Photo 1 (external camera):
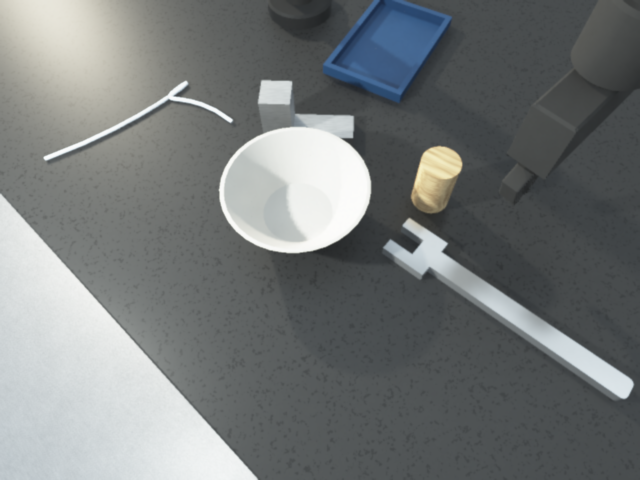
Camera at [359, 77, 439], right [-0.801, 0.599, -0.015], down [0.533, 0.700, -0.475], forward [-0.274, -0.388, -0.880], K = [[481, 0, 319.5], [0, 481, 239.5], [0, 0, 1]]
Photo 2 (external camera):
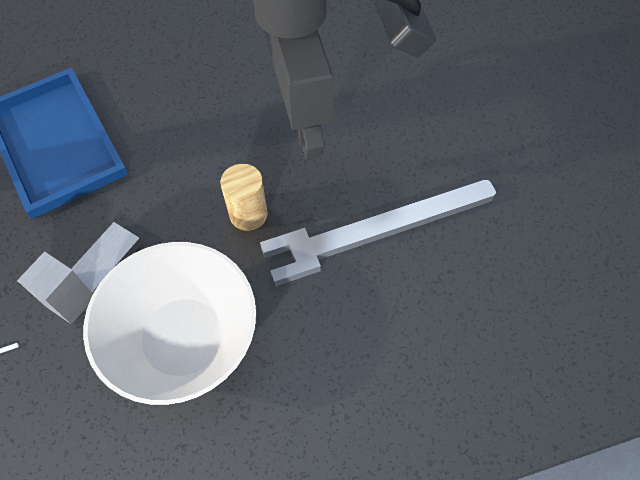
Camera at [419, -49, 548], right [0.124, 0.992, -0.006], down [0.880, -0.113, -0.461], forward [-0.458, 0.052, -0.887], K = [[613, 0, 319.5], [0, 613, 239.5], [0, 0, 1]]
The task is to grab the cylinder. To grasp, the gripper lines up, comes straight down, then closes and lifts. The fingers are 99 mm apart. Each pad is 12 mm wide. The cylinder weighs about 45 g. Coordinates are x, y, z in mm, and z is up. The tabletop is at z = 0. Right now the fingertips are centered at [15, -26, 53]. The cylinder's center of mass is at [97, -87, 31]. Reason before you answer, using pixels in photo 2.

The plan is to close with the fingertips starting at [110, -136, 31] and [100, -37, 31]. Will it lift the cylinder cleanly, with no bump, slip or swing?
Open fingertips: [195, 214] and [295, 195]
Their height above the table: 31 mm
Way in: clear.
The fingers overlap it by 31 mm from their tips.
Width at the pads: 38 mm
Once gripped, the pads press on it about 5° from head-on.
Weight: about 45 g
Center of mass: [245, 198], 8 mm horizontally from the middle of where it's gripped
The pads can hold that.
Answer: Yes
